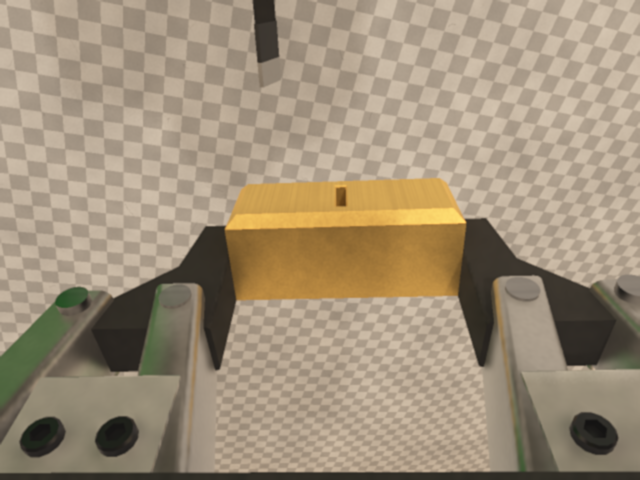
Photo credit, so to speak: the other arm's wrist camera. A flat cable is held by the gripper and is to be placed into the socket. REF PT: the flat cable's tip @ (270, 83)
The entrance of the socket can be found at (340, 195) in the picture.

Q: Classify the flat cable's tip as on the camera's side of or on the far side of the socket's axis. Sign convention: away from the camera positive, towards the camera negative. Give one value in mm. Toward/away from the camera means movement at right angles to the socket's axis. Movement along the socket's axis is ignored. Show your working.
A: Tip at (270, 83), socket at (340, 195)
Gap along the axis ≈ 16.3 mm
Pushed straight in, it lands at (278, 169)
Its miss has a component of 29.8 px away from the camera
Scale that way ≈ 2.17 px/mm
Offset = 29.8 / 2.17 = 13.7 mm
Answer: 13.7

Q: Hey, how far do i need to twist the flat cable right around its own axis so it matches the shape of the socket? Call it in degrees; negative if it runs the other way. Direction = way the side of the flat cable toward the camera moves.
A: 19

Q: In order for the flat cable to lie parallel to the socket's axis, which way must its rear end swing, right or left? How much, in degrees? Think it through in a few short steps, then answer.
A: Tip at (270, 83)
10 mm back along its center line: (265, 22)
If it were straight, that would be at (264, 22)
The difference has a component of 0.7 px right
At about 5.95 px/mm, that's 0.7 / 5.95 = 0.1 mm
Its rear end leans asin(0.1 / 10) = 1° that way, so its tip points left
Answer: 1° left
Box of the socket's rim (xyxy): [335, 185, 346, 205]
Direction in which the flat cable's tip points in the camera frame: [0.04, 0.88, 0.47]
